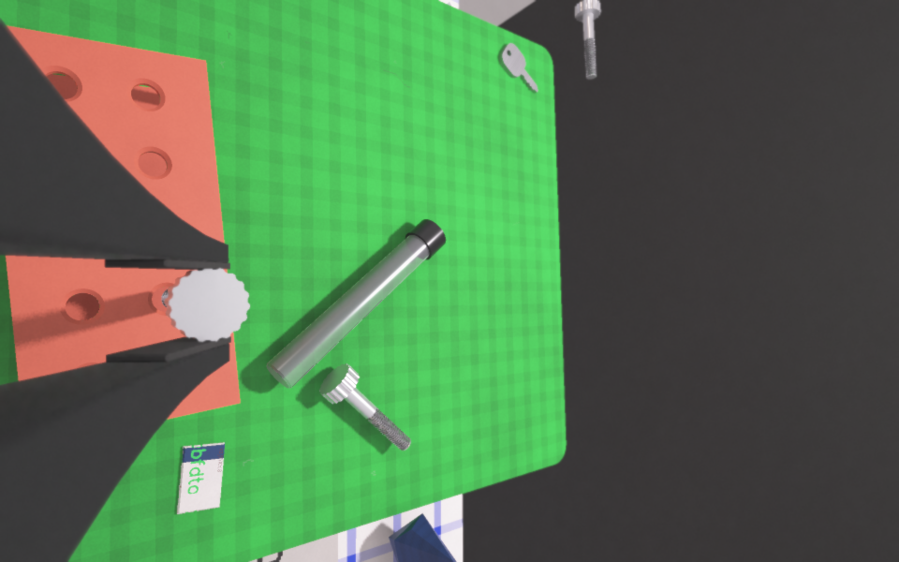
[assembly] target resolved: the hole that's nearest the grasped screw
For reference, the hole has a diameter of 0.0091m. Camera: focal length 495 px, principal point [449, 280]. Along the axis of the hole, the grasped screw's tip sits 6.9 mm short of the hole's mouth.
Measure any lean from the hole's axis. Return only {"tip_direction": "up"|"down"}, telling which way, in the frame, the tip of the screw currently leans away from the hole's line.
{"tip_direction": "up"}

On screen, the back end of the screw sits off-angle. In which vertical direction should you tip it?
Up

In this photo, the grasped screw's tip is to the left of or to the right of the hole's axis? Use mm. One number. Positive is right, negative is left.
1.1

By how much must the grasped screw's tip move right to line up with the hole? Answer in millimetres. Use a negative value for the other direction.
-1.1

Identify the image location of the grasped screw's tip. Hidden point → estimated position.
[174, 298]

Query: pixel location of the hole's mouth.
[167, 299]

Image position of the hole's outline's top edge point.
[167, 286]

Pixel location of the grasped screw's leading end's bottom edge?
[173, 309]

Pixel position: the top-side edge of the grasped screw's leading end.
[174, 287]

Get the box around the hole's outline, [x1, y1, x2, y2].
[152, 286, 181, 311]

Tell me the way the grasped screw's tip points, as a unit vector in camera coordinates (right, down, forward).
[-0.61, 0.00, 0.79]

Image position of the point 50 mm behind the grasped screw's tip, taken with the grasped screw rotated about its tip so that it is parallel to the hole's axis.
[205, 293]

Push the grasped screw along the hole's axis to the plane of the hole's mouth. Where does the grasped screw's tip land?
[170, 298]

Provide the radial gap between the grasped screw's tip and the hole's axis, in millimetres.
1.2 mm
